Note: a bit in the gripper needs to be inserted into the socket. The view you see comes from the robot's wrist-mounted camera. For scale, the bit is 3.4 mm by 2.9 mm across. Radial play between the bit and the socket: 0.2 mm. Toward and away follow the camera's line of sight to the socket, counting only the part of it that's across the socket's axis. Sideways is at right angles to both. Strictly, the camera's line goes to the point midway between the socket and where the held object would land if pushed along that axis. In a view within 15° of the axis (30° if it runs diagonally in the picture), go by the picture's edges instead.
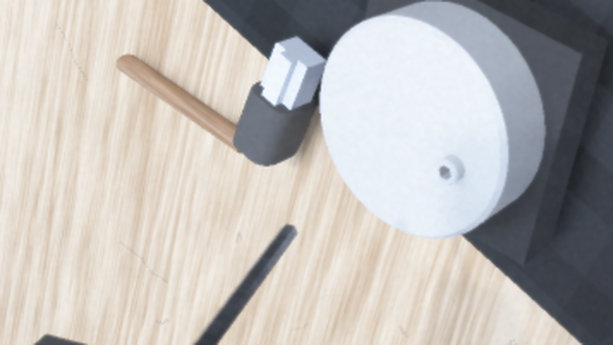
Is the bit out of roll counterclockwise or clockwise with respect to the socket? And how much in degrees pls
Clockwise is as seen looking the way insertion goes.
Hard to tell from this view: somewhere between 13.0 deg clockwise and 24.0 deg counterclockwise. I'd look again from closer, or from another side.
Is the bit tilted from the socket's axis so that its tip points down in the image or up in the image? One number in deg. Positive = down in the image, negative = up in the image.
-17.5
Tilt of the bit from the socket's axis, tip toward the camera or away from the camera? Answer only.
away
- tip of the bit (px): [289, 230]
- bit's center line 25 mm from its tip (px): [225, 317]
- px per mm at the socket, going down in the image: 4.4
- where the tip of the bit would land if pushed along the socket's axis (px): [431, 151]
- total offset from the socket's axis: 5.6 mm
